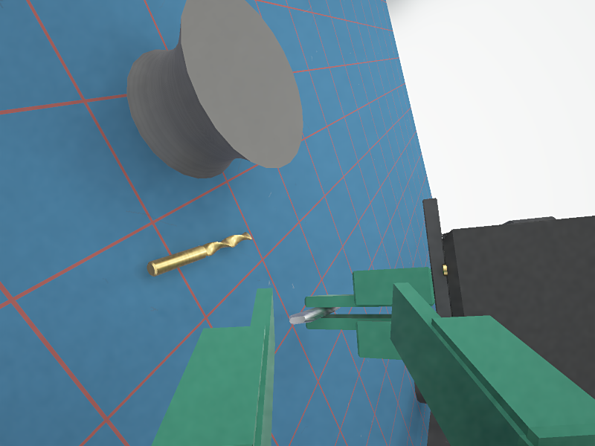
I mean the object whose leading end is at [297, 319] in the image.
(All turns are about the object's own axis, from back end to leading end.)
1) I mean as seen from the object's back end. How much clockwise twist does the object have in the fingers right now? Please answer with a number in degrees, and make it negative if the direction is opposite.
7
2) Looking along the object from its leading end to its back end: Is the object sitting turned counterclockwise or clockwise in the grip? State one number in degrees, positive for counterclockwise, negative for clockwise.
7
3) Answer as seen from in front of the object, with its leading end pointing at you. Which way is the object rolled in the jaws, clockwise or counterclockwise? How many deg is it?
counterclockwise, 7°
